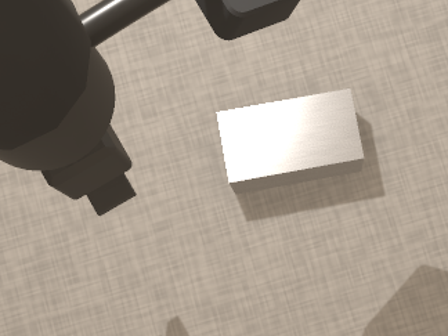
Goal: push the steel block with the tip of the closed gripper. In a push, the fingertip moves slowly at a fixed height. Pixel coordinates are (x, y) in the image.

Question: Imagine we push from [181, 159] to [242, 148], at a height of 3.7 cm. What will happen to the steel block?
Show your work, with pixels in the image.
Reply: In the image, it goes mostly right.
The center of mass is at [291, 142].
The push's line passes through the center of mass.
Pushing right, through the center of mass, slides it with almost no turn.
Answer: It slides along with almost no turn.
